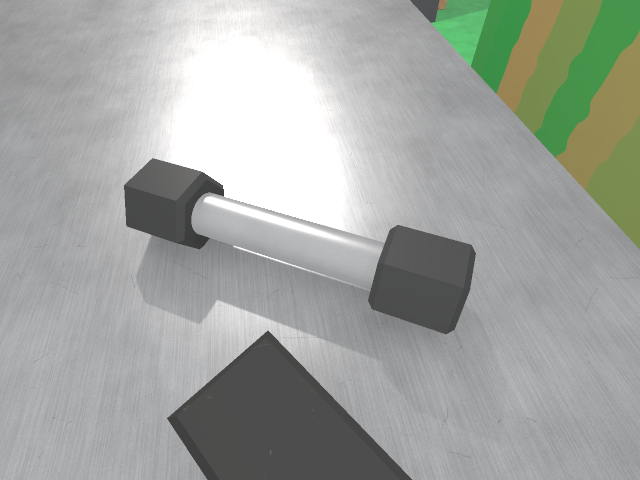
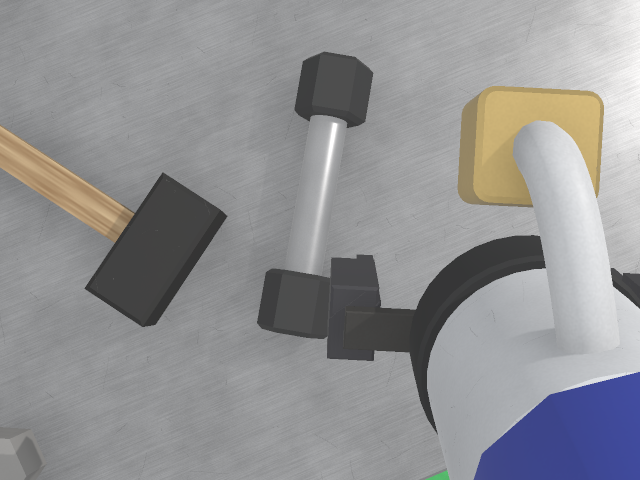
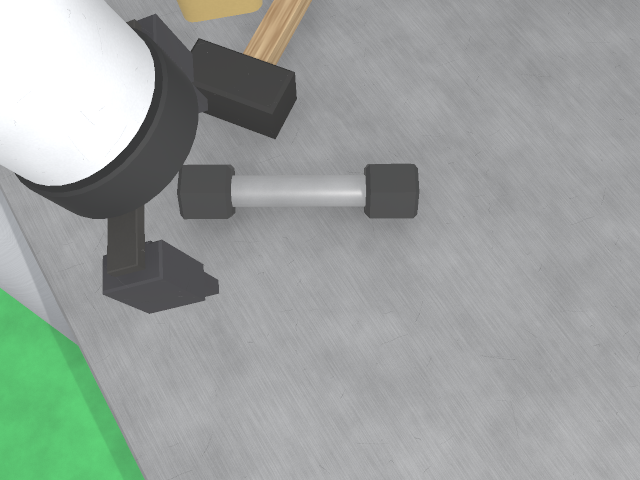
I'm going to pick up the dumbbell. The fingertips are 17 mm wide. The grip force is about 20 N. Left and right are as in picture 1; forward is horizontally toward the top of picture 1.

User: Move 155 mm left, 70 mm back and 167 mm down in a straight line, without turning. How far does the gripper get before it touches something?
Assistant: About 212 mm
